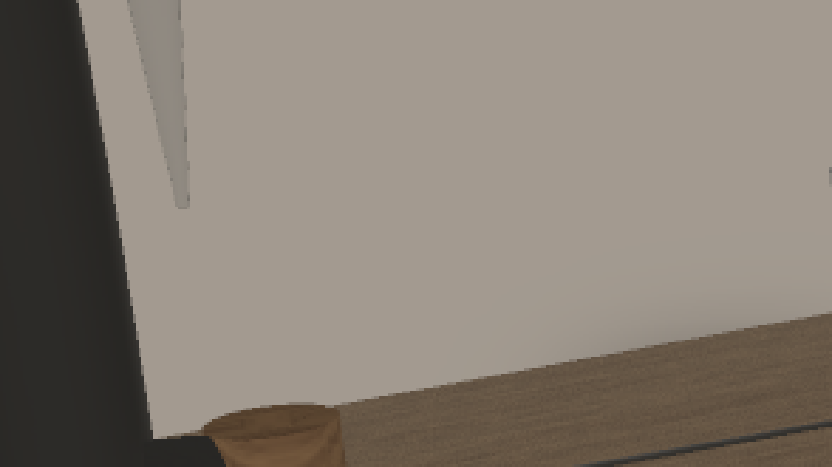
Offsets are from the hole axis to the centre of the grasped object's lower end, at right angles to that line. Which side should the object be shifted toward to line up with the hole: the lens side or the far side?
the lens side

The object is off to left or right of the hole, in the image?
Left

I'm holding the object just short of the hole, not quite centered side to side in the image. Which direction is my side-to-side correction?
Rightward.
